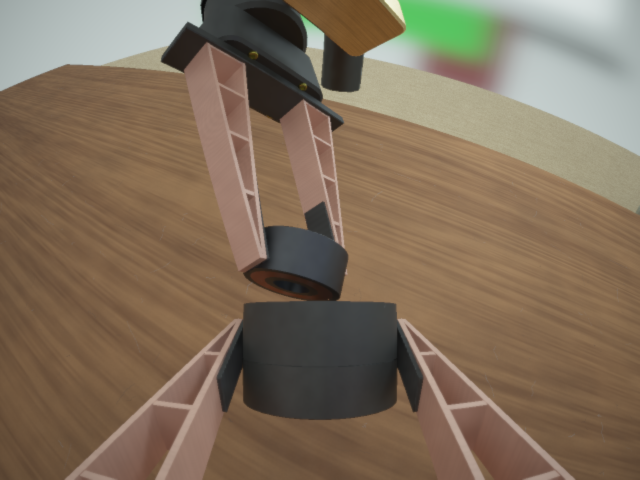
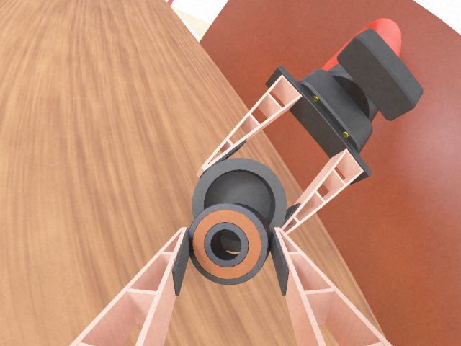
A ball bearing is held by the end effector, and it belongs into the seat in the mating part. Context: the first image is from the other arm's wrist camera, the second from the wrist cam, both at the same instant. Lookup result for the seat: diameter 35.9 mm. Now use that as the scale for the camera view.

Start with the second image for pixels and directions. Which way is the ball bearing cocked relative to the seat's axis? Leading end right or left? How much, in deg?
Right, 15°

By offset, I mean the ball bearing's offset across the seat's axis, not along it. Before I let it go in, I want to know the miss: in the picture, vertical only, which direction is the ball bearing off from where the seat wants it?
Down

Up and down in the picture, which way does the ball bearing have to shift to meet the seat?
Up

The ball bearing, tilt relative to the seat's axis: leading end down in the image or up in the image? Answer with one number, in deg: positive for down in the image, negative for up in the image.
+4

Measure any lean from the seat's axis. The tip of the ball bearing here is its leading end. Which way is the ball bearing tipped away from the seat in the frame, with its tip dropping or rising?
dropping
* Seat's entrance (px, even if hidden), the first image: (320, 305)
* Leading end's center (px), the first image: (291, 286)
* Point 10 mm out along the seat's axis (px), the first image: (320, 274)
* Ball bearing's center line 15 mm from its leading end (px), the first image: (301, 248)
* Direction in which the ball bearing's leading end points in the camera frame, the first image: [-0.22, 0.90, -0.38]
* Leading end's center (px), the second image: (234, 240)
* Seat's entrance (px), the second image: (239, 205)
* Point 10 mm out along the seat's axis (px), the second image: (240, 207)
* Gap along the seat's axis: 7 mm
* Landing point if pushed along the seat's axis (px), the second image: (234, 237)
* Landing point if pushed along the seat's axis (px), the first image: (291, 307)
